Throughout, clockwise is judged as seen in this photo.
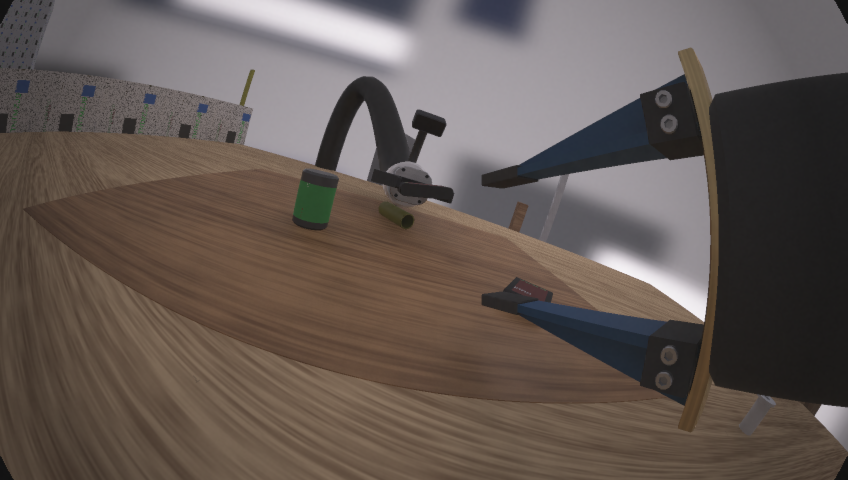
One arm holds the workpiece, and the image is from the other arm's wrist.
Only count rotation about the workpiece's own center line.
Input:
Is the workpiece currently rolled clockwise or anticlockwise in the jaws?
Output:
anticlockwise
